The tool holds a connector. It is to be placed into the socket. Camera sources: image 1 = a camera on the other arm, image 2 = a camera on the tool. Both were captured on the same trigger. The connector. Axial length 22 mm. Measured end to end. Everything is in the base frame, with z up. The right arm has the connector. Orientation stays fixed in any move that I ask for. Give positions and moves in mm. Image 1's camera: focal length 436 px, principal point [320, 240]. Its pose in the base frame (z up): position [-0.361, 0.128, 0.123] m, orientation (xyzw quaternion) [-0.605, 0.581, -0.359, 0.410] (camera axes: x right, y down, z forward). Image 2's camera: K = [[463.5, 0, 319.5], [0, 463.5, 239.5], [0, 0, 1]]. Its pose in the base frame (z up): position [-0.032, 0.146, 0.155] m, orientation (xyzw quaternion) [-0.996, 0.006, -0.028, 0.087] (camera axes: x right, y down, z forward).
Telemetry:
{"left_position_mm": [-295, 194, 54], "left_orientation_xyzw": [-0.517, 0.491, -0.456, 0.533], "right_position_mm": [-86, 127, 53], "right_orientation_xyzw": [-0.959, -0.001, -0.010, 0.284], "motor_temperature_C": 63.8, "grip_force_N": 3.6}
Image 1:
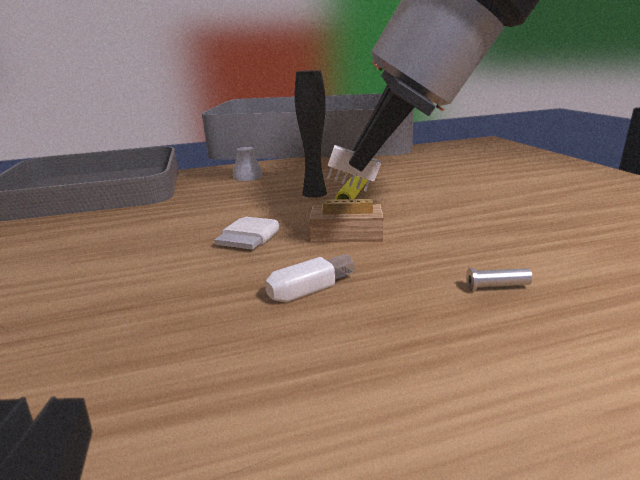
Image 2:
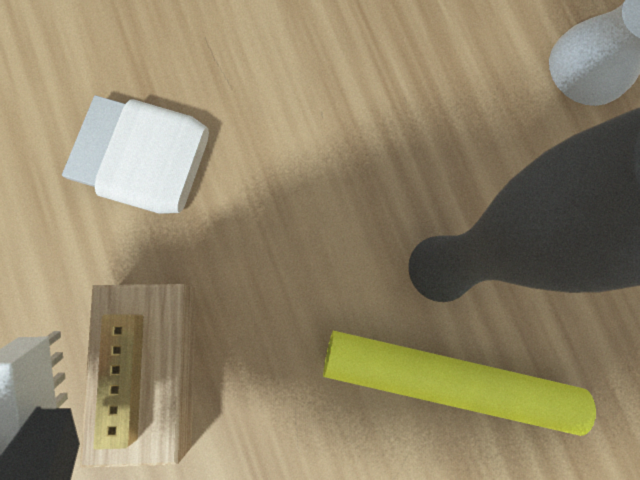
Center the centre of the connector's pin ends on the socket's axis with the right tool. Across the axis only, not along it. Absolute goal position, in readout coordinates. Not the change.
[-79, 126, 53]
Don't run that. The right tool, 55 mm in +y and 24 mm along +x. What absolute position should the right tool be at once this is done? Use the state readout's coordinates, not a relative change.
[-62, 182, 53]
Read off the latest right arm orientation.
[-0.959, -0.001, -0.010, 0.284]
